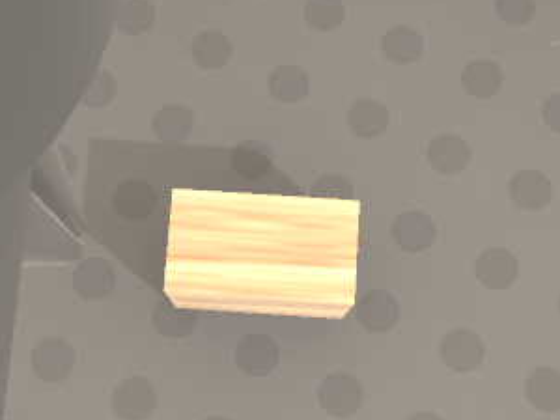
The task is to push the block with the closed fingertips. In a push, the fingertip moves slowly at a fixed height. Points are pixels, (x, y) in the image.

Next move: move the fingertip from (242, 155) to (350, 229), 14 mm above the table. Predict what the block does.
It slides, and turns clockwise by about 20° (seen from above).
